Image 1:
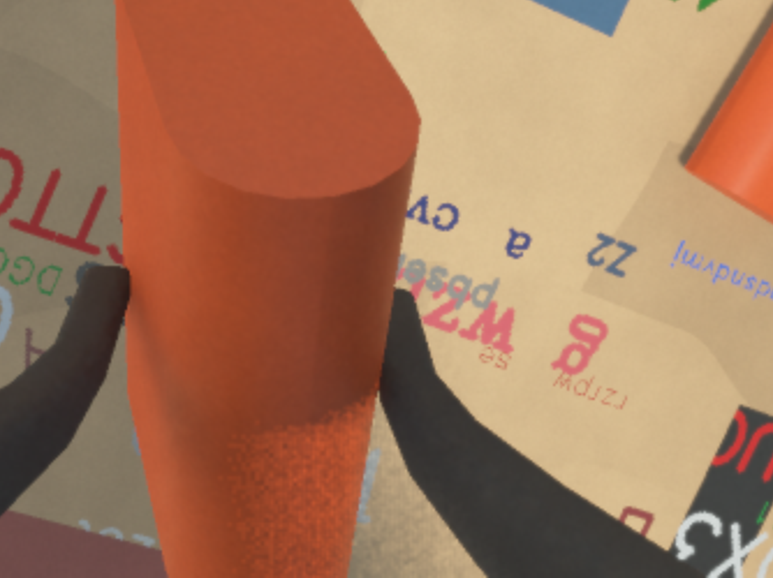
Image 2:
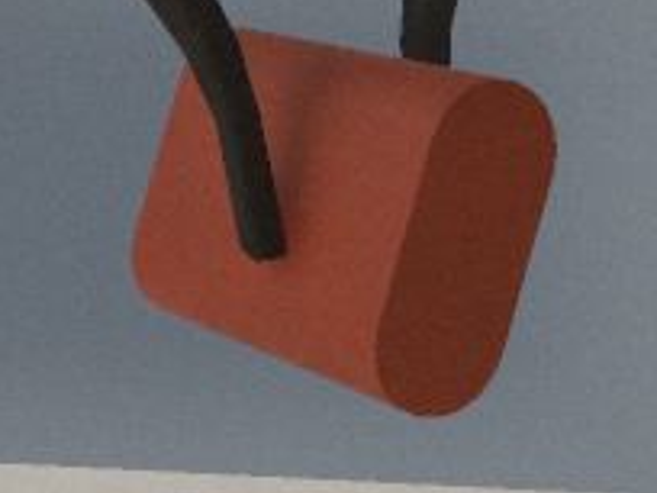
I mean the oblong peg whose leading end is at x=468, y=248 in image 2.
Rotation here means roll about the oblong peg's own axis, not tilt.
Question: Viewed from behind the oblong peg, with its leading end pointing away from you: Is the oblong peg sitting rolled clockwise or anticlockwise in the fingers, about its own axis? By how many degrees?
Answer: 17.9 degrees anticlockwise
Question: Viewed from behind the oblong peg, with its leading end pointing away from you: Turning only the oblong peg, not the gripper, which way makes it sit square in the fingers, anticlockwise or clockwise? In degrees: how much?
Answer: 17.9 degrees clockwise
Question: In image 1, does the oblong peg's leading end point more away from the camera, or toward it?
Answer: Away
